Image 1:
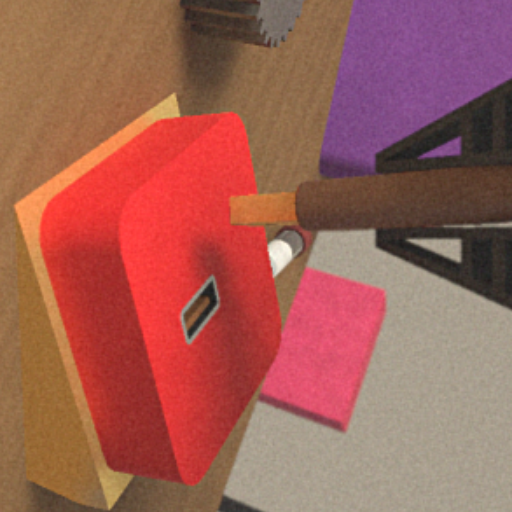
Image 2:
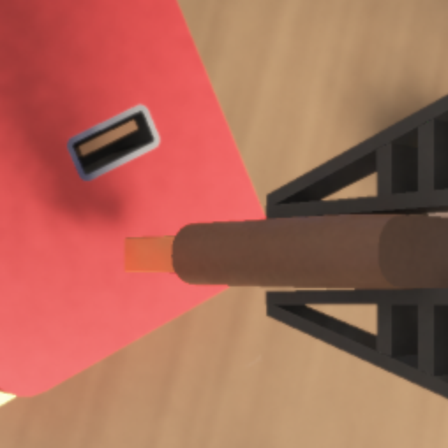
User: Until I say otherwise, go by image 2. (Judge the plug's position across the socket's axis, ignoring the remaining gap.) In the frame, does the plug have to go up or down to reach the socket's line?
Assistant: It has to go up in the frame.

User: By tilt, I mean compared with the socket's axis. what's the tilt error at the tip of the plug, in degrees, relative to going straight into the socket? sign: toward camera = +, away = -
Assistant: +5°

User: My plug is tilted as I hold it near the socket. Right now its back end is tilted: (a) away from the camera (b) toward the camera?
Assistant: a

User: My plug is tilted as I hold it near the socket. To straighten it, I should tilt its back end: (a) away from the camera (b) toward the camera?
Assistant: b

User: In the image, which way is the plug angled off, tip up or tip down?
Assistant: Tip up

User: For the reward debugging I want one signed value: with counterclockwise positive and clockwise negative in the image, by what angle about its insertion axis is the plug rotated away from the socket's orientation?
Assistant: -26°

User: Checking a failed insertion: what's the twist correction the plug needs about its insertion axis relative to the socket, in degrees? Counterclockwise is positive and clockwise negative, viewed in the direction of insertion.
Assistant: 26°
